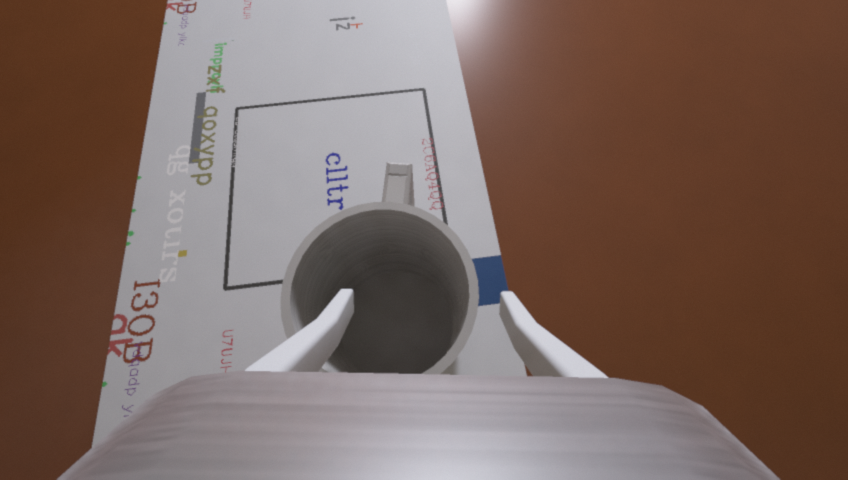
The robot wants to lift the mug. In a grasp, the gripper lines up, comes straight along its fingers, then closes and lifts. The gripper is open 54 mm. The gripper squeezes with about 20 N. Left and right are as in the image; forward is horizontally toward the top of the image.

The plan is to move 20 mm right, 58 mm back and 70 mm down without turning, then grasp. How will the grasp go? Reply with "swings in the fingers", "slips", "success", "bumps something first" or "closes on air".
closes on air

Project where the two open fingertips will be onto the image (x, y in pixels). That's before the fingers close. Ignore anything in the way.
(411, 447) and (522, 450)
